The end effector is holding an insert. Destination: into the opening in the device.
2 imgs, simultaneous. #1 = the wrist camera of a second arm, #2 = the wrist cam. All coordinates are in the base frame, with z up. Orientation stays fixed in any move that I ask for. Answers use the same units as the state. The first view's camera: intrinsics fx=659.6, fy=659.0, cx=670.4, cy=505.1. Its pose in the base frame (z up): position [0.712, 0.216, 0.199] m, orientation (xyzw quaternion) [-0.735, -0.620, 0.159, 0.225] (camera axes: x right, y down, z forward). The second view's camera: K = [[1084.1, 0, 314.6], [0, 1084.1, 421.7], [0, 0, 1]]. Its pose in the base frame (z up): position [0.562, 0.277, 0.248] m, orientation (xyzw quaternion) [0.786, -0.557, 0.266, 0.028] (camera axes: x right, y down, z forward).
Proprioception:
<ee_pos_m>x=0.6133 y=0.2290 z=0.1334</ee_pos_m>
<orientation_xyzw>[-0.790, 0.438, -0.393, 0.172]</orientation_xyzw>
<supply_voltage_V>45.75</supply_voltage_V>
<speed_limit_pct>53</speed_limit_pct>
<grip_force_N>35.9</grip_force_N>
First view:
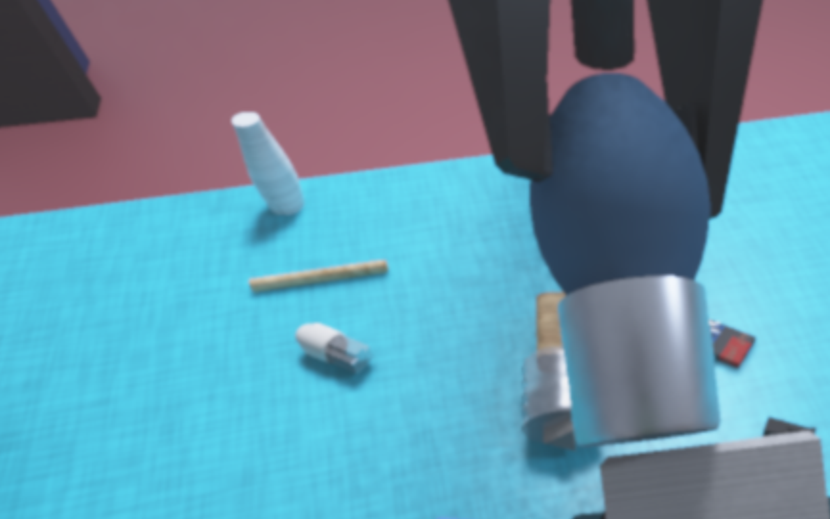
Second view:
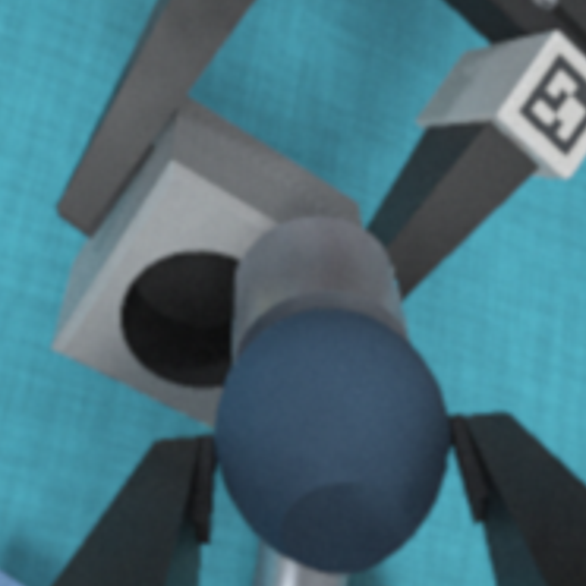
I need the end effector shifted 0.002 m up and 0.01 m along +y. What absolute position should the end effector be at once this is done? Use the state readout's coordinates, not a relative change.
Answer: x=0.6133 y=0.2390 z=0.1354
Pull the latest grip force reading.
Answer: 35.9 N
